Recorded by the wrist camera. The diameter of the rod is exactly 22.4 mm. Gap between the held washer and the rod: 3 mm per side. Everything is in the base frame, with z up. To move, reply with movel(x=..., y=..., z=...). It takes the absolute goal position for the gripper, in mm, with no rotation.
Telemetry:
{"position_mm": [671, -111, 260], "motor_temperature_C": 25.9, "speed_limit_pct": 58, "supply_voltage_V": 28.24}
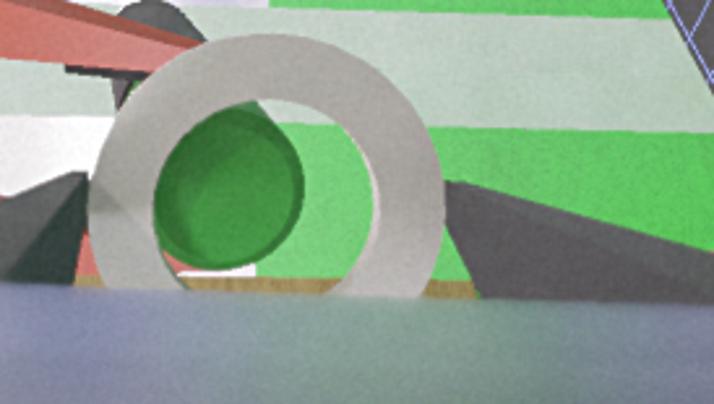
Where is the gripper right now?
[671, -111, 260]
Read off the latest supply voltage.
28.24 V
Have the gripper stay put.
movel(x=671, y=-111, z=260)
